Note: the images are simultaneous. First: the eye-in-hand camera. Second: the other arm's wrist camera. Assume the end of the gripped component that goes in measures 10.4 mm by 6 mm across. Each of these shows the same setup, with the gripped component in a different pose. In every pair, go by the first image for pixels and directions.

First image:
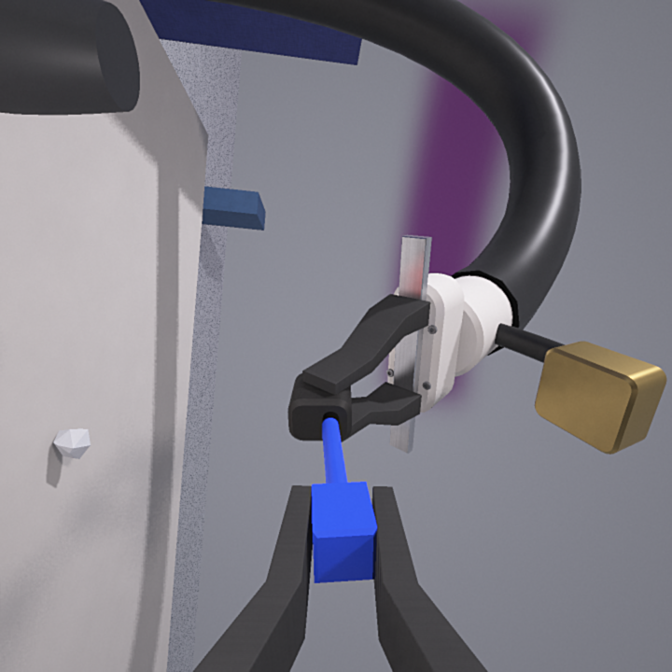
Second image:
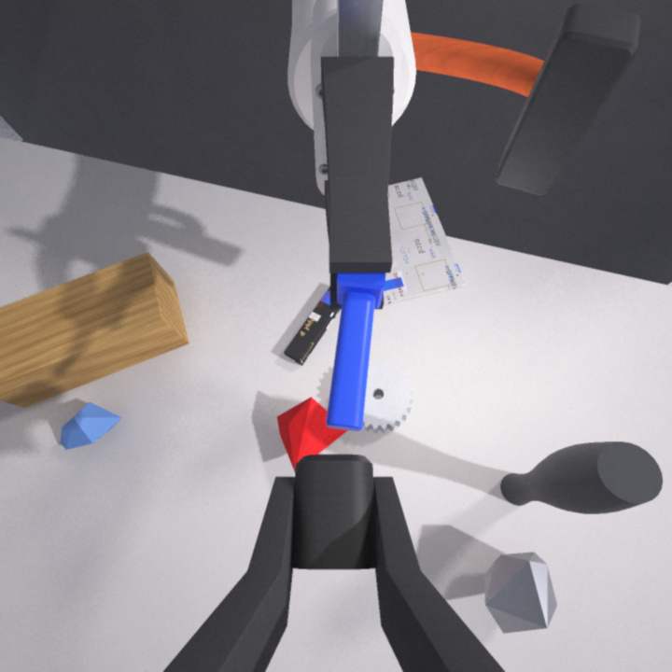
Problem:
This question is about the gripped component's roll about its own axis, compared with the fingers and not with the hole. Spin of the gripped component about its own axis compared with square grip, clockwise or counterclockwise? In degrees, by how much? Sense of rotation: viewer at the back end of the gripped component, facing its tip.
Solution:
0°
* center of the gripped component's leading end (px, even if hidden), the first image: (330, 430)
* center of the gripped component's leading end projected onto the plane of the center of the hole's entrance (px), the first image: (330, 417)

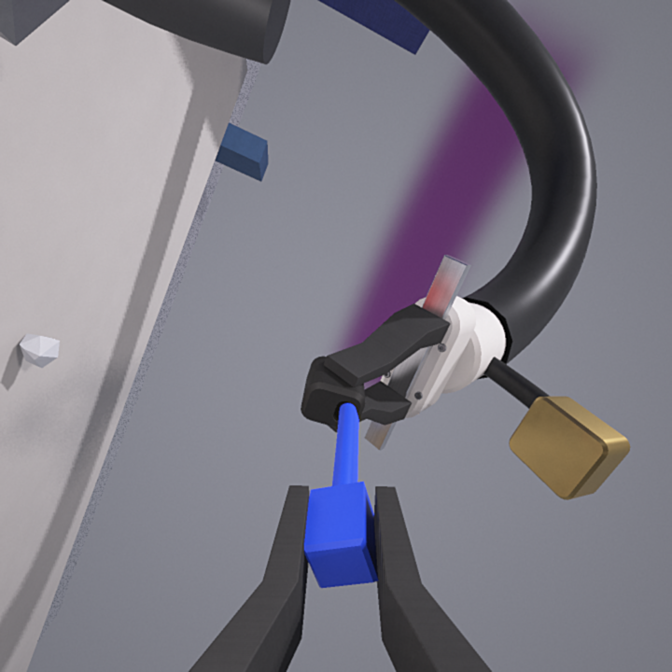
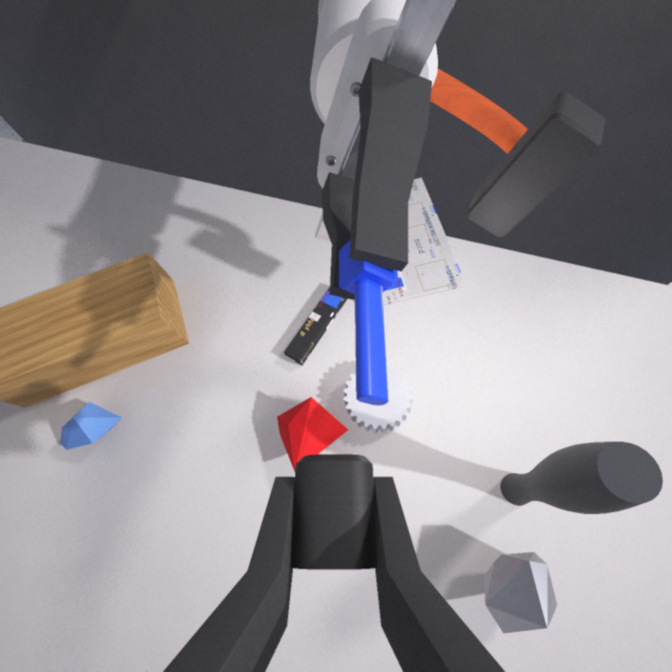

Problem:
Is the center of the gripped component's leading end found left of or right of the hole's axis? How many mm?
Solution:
3 mm right

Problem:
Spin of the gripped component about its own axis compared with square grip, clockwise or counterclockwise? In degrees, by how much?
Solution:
15° counterclockwise
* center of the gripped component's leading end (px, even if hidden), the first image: (349, 414)
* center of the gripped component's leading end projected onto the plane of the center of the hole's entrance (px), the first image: (349, 390)

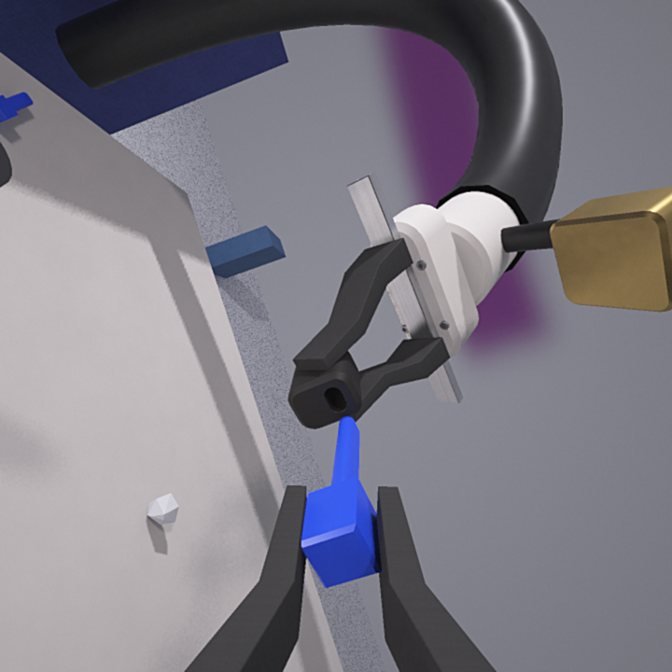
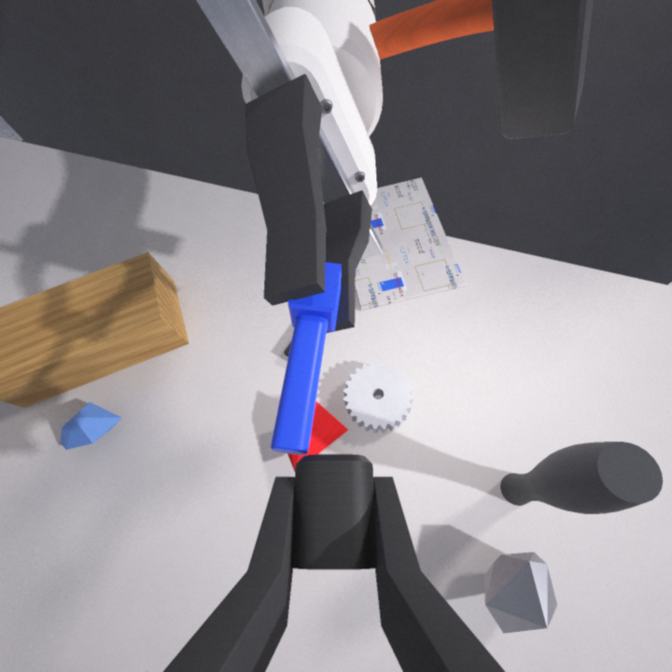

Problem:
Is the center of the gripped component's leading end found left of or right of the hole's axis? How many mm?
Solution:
5 mm right

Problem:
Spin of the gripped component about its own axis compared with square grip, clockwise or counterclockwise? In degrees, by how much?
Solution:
25° counterclockwise
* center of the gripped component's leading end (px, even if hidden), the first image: (349, 427)
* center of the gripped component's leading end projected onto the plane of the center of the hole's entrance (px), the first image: (349, 425)
